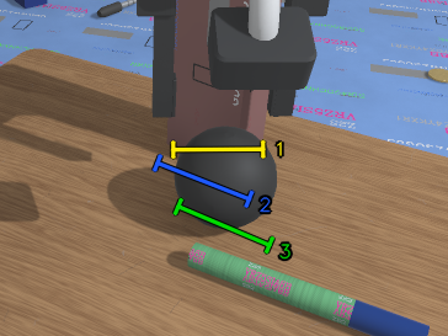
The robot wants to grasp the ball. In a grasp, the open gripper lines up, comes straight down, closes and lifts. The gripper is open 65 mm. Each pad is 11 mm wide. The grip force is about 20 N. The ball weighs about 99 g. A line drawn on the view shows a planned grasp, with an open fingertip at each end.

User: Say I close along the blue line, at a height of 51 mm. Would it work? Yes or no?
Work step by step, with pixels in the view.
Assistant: Open fingertips: [157, 162] and [249, 199]
Way in: clear.
The fingers overlap it by 4 mm from their tips.
They only catch its edge, so the first finger pushes it aside.
Answer: No
